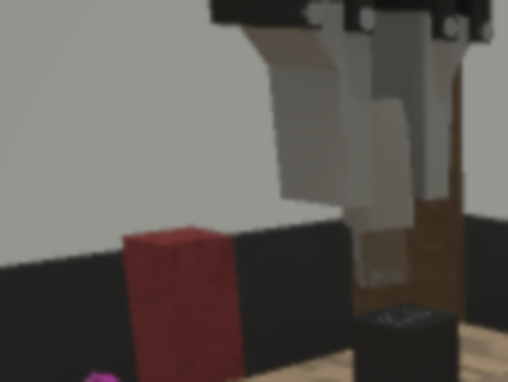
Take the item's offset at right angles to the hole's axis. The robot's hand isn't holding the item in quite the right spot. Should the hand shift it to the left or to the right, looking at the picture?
It should shift it to the right.
